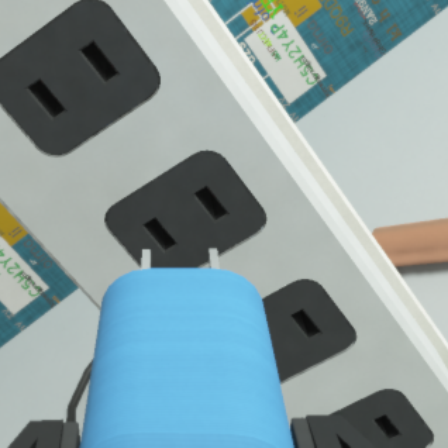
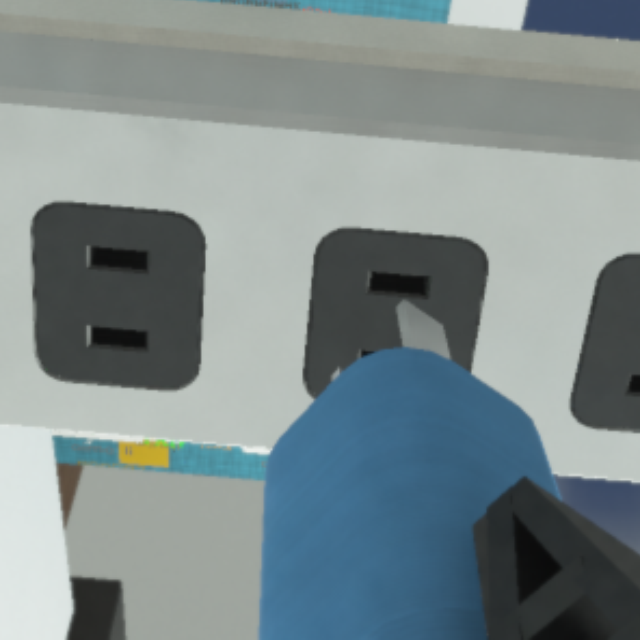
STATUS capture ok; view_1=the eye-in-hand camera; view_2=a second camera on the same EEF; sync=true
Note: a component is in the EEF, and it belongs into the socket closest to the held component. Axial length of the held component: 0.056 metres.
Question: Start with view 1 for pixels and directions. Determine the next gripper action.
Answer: Tilt the component's rear end 2° right and 3° away from the camera, pivoting on its tip. Turn it 34° counterclockwise, as seen from its rear end. Shift the component 2.0 mm right and 2.8 mm toward the camera. Then guide it straight in.
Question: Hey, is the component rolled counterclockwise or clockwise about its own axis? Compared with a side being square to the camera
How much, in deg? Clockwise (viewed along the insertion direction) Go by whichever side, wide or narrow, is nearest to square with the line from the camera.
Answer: 0°
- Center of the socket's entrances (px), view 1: (185, 220)
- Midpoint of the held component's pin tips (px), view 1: (179, 262)
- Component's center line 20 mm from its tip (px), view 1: (181, 330)
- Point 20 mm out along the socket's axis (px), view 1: (192, 281)
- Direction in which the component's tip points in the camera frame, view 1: [0.07, -0.35, 0.94]
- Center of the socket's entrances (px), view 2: (393, 324)
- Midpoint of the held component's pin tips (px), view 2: (386, 348)
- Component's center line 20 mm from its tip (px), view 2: (402, 457)
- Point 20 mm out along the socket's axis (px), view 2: (398, 421)
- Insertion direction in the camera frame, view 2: [0.03, -0.38, 0.92]
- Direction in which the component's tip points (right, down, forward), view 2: [-0.03, -0.38, 0.93]
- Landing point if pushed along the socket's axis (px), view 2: (384, 304)
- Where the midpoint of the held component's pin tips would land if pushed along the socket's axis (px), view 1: (177, 232)
